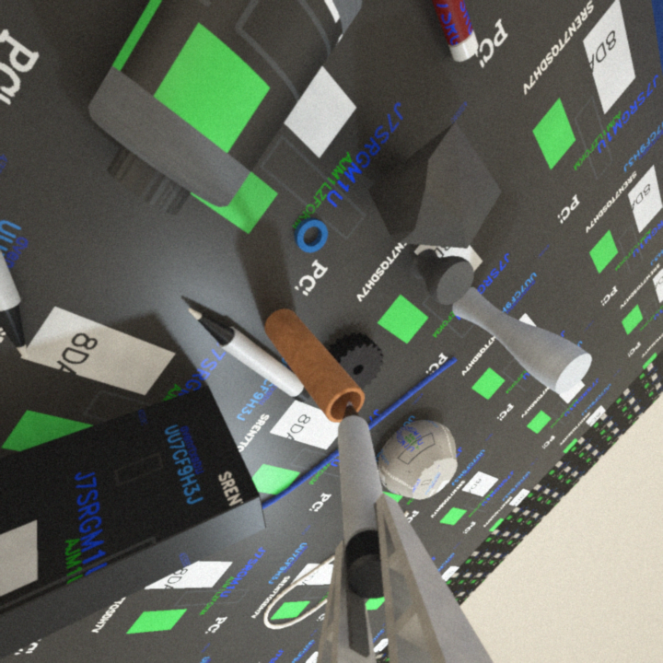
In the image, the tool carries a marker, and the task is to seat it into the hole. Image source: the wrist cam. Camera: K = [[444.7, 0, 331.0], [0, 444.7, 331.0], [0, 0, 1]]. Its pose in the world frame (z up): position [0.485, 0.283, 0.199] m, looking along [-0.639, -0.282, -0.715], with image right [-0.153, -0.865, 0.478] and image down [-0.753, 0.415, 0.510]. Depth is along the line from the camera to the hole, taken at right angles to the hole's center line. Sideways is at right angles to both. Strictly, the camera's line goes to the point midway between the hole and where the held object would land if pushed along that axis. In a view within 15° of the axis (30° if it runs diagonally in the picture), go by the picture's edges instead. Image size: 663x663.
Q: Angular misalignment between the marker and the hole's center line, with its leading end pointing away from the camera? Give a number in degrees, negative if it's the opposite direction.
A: 32
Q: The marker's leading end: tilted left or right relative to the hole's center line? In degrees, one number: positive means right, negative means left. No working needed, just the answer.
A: 12
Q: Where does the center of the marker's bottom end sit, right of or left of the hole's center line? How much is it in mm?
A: right, 2.0 mm
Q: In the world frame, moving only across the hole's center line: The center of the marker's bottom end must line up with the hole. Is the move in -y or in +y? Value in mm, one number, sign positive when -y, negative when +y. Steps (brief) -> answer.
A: Move right ≈ -2.0 mm, along [0.30, -0.95, 0.00]
Move away from the camera ≈ 2.6 mm, along [-0.95, -0.30, 0.00]
y: -2.0 × -0.95 + 2.6 × -0.3 = 1.1 mm
So: -1.1
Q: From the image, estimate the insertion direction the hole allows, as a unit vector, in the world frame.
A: [0.00, 0.00, -1.00]
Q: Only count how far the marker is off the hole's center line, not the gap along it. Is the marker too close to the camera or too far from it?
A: Too close
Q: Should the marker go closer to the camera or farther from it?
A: Farther
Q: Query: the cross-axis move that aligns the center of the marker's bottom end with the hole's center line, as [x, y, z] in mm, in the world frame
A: [-3.1, 1.1, 0.0]
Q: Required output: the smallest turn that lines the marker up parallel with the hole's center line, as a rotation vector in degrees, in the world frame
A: [22, -26, 0]
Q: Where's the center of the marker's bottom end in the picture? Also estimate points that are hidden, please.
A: (349, 402)
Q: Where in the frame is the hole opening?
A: (345, 405)
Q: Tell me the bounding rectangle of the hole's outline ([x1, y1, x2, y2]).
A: [330, 391, 361, 419]
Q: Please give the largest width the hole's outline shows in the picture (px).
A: 36 px
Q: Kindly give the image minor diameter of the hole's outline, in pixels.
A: 22 px
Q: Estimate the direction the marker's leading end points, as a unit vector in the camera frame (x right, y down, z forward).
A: [-0.02, -0.24, 0.97]
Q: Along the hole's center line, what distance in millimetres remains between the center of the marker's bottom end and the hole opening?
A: 1.8 mm
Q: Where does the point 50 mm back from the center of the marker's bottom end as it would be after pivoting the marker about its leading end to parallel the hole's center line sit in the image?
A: (417, 487)
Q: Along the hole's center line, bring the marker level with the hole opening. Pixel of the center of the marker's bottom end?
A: (347, 400)
